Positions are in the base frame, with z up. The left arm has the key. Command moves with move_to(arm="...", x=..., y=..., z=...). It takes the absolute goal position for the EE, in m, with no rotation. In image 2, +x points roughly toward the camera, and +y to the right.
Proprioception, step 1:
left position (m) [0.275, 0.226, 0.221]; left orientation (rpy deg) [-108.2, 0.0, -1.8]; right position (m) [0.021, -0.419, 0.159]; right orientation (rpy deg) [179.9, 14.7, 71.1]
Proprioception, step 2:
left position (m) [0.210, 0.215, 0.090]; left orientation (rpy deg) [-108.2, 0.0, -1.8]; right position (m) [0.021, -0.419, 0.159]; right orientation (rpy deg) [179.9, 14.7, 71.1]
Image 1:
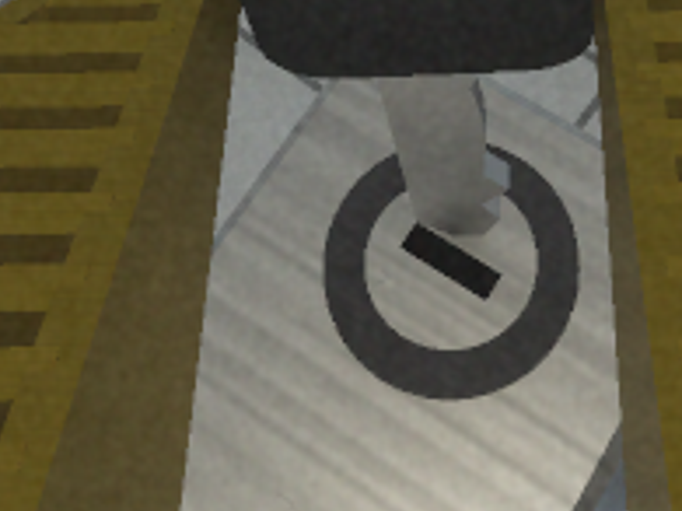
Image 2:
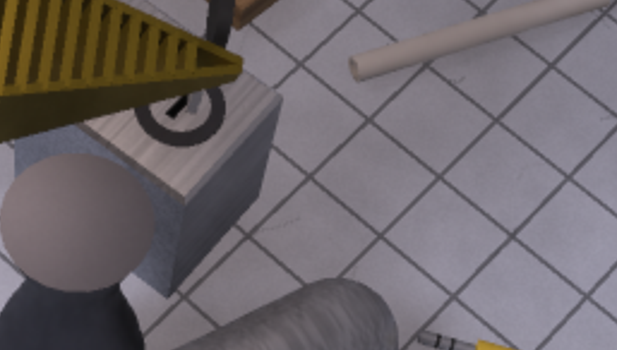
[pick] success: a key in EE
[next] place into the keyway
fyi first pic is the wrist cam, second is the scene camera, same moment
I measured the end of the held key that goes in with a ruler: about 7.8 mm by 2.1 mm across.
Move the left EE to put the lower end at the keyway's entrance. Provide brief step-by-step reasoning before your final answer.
Now at [0.210, 0.215, 0.090]
Move by [-0.002, -0.002, -0.001]
x: 0.210 - 0.002 = 0.208
y: 0.215 - 0.002 = 0.213
z: 0.090 - 0.001 = 0.089
=> move_to(arm="left", x=0.208, y=0.213, z=0.089)
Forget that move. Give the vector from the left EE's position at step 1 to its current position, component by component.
[-0.065, -0.011, -0.131]
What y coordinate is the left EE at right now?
0.215
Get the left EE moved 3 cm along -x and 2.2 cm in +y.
move_to(arm="left", x=0.180, y=0.237, z=0.090)
